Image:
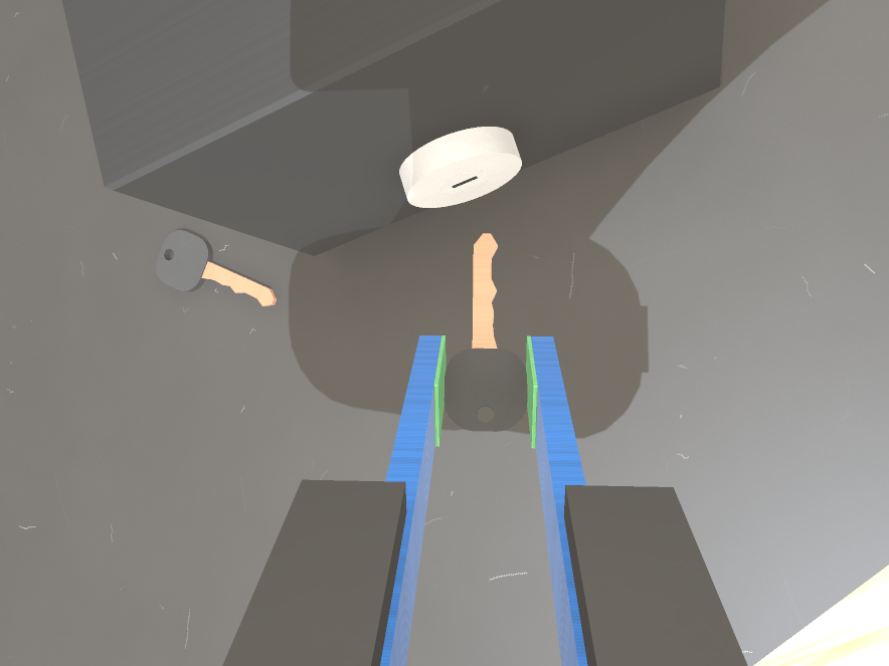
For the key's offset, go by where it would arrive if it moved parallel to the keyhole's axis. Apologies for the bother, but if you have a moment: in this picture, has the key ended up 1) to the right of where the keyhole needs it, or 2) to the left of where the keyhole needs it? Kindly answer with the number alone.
1
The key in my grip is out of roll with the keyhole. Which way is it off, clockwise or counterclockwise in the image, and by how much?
Clockwise, by 17.1°.
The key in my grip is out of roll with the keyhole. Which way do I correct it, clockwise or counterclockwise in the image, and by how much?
Counterclockwise, by 17.1°.
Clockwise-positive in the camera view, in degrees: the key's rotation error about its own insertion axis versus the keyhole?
17.1°
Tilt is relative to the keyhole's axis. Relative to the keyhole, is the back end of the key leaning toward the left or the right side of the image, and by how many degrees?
Toward the left side, 17.4 degrees
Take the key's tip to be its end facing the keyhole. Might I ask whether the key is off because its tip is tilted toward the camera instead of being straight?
No
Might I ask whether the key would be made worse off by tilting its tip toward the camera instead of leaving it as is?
No
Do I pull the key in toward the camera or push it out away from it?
Pull it in toward the camera, 1 mm.
